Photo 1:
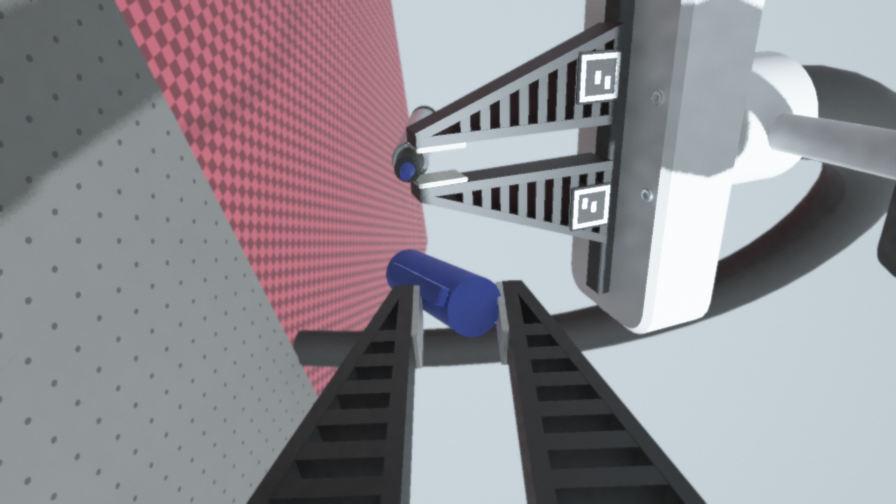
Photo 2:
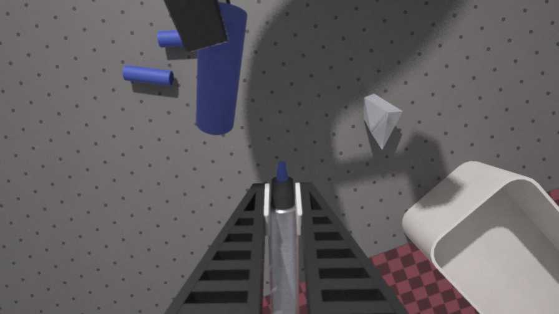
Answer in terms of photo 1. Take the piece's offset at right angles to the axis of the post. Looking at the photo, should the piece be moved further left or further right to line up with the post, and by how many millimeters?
Further left, 8.4 mm
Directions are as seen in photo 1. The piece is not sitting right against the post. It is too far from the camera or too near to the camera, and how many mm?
Too far from the camera, by 24.3 mm.
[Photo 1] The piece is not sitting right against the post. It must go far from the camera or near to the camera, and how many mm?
Near to the camera, by 24.3 mm.
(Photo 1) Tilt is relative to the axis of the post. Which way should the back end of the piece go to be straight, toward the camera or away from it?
Away from the camera, by 22°.
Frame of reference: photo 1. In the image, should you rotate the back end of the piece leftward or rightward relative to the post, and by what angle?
Leftward, 22°
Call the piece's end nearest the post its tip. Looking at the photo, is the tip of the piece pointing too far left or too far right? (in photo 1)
It's pointing too far left.
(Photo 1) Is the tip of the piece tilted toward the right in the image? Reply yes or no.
no
